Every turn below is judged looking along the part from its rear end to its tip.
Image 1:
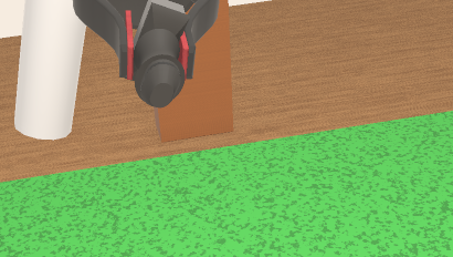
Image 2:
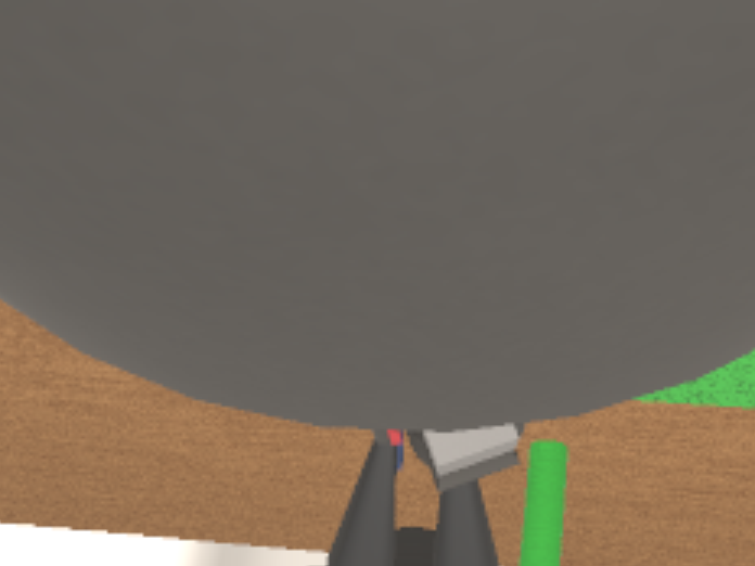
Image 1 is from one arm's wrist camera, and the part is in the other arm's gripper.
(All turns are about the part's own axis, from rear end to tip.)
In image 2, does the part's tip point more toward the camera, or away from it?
Away
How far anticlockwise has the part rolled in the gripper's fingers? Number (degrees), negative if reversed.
17.4
